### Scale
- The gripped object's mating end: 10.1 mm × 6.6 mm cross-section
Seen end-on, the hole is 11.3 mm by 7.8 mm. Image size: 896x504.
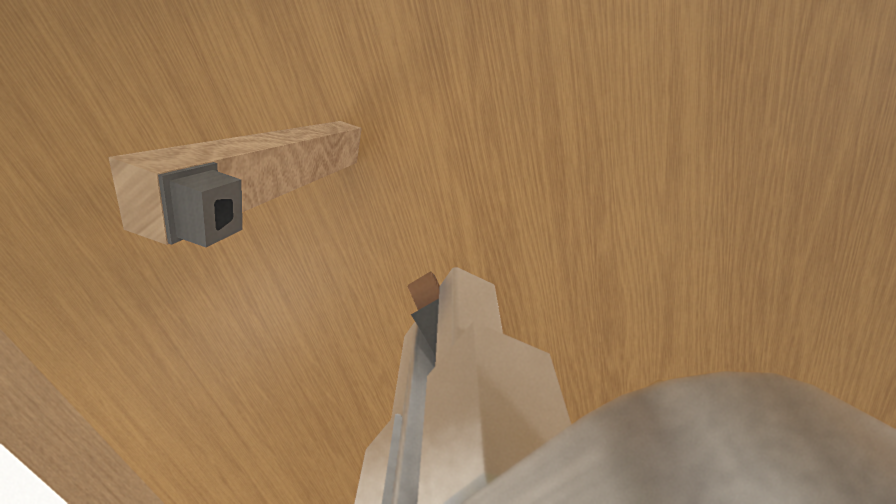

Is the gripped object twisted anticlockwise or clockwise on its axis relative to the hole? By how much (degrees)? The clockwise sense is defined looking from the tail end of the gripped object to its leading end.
21° clockwise
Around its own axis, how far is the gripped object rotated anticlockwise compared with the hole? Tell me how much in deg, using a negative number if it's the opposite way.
-21
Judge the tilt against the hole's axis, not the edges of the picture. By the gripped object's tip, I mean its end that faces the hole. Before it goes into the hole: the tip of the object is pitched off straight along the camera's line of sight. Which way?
Away from the lens
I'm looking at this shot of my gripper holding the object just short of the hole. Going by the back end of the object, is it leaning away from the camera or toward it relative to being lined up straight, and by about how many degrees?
Toward the camera, 17°
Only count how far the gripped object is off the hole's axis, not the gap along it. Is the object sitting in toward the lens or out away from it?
out
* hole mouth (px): (224,212)
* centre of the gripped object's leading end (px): (422,279)
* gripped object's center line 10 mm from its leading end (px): (434,305)
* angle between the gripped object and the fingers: 44°
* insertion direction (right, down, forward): [-0.95, -0.32, 0.04]
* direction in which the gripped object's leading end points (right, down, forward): [-0.42, -0.85, 0.32]
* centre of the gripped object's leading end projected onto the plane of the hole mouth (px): (233,213)
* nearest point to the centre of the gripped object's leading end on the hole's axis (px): (420,281)
